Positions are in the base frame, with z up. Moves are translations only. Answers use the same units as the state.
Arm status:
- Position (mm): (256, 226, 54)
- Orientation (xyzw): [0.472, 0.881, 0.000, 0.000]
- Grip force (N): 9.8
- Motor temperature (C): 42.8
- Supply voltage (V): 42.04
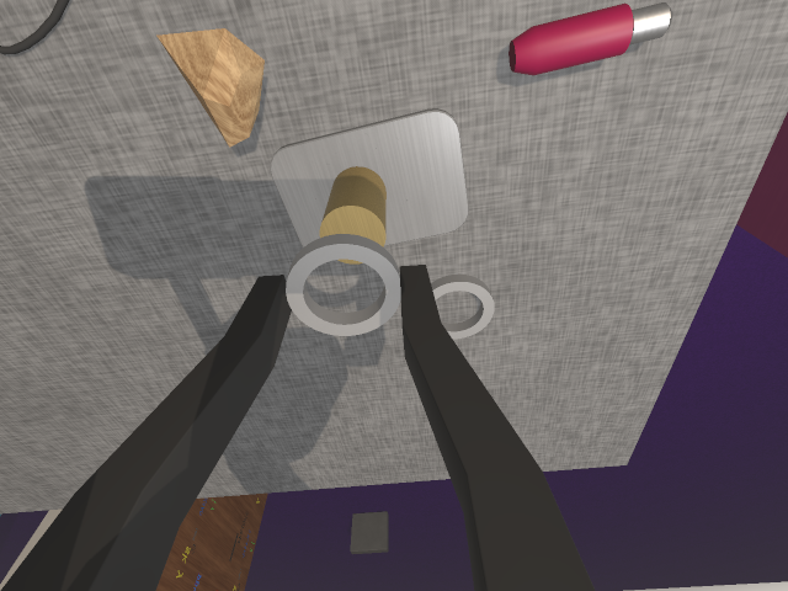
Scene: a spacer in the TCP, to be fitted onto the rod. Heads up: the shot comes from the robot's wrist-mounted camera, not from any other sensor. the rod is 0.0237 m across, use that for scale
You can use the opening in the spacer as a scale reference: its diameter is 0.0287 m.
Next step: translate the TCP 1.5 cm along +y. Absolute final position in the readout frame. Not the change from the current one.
(256, 241, 54)

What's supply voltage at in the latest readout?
42.04 V

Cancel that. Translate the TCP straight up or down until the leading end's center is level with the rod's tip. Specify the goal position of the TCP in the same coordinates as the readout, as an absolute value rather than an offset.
(256, 226, 46)
